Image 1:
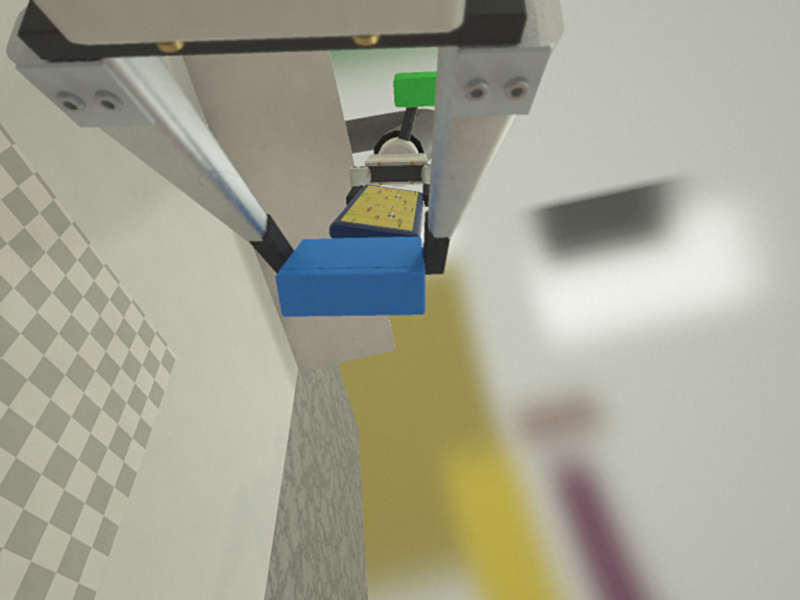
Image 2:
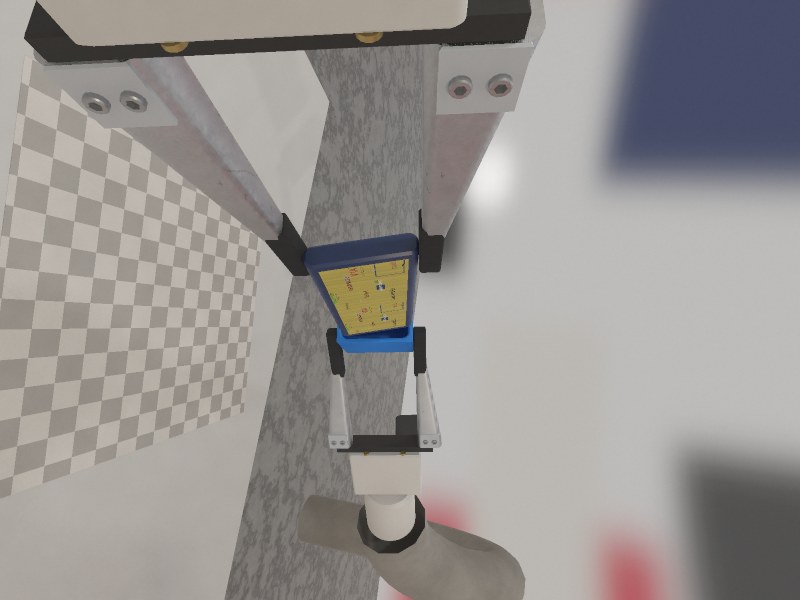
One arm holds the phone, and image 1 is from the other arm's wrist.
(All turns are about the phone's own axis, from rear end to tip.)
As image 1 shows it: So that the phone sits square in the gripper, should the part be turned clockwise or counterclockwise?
Counterclockwise
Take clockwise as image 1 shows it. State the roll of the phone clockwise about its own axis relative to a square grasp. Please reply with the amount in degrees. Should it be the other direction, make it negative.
+9
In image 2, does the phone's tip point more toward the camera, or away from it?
Away
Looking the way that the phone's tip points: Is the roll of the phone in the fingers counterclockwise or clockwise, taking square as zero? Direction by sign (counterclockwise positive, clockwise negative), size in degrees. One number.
+9
